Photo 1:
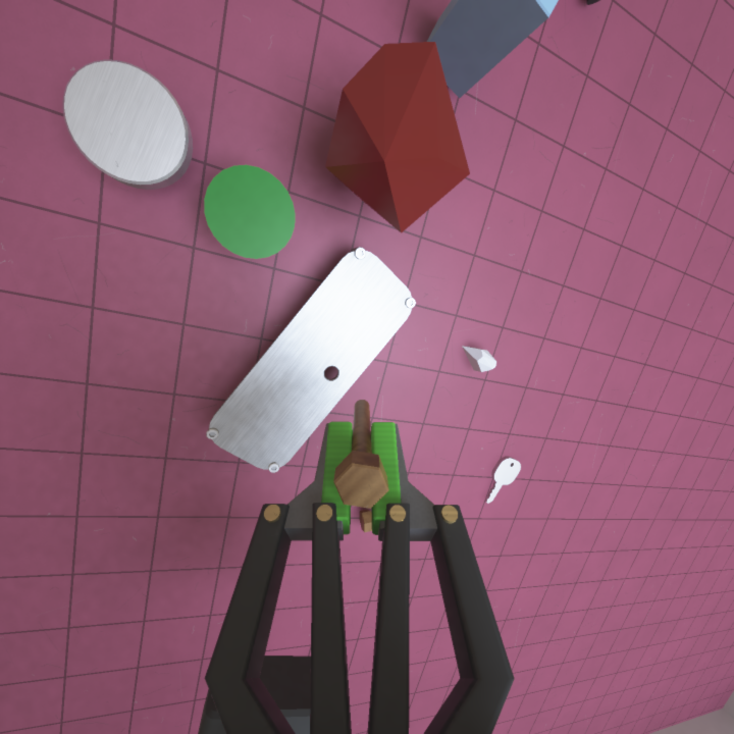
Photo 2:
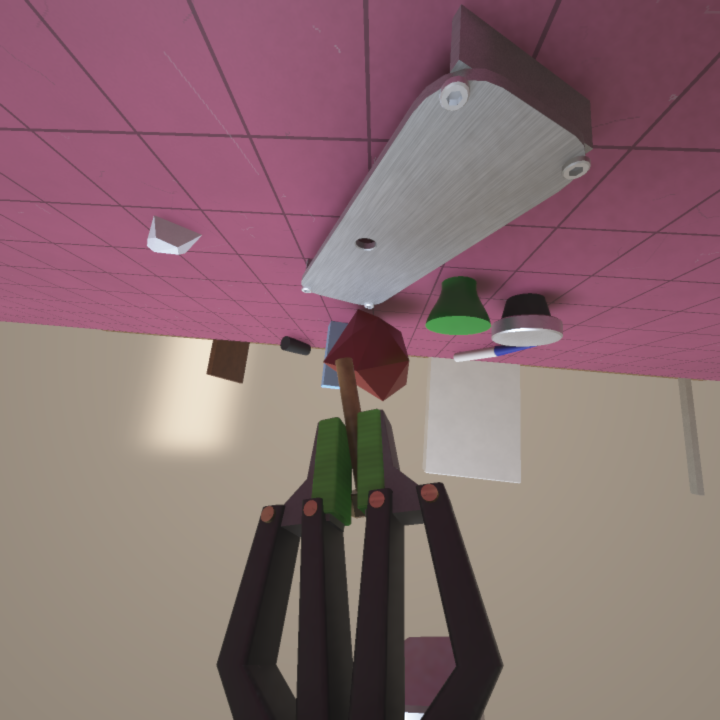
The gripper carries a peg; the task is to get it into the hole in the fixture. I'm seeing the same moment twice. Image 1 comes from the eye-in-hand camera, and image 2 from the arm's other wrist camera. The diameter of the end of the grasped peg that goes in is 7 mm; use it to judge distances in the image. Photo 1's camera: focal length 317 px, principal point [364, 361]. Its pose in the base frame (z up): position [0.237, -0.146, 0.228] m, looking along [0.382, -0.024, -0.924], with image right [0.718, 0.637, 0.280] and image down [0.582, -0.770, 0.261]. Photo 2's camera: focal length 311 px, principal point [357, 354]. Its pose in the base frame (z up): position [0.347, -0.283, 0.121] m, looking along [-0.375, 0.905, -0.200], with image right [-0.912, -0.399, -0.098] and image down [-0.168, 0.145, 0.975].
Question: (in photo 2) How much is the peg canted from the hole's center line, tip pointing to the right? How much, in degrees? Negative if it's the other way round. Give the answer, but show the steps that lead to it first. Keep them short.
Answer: Tip at [343, 360]
30 mm back along its center line: [356, 434]
If it were straight, that would be at [335, 435]
The difference has a component of 20.3 px to the right
At about 2.59 px/mm, that's 20.3 / 2.59 = 7.8 mm
Its tail end leans asin(7.8 / 30) = 15° that way, so its tip points to the left
So: -15
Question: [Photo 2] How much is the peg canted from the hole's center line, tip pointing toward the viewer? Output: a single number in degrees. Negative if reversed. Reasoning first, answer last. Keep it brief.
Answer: If it were straight, the peg would be seen about 80° from end-on
It's seen about 75° from end-on
Its tail end leans 80 - 75 = 5° toward the viewer, so its tip points away from the viewer
So: -5
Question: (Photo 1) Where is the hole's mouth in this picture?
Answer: [331, 373]
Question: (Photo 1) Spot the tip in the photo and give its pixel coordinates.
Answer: [361, 406]
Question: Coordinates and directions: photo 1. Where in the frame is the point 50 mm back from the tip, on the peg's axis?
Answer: [361, 472]
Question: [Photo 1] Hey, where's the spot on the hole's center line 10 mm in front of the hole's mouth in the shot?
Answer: [334, 378]
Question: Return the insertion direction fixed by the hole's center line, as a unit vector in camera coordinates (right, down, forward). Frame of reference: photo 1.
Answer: [-0.28, -0.26, 0.92]
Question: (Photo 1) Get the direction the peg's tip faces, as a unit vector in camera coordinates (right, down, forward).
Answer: [0.00, -0.27, 0.96]
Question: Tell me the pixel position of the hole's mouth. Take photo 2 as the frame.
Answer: [365, 244]
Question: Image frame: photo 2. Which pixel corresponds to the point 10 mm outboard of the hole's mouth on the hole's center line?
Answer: [363, 265]
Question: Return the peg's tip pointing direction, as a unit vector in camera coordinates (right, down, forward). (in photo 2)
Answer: [-0.17, -0.95, 0.28]
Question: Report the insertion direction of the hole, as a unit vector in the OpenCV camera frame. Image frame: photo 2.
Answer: [0.10, -0.98, 0.20]
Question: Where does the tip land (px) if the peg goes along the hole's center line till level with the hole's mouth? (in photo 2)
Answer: [356, 245]
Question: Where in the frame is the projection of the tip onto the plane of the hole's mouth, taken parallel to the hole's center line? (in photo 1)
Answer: [338, 373]
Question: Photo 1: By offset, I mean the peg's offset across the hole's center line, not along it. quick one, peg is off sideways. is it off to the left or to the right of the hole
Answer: to the right
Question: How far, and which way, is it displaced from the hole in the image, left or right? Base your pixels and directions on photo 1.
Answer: 4.4 mm right
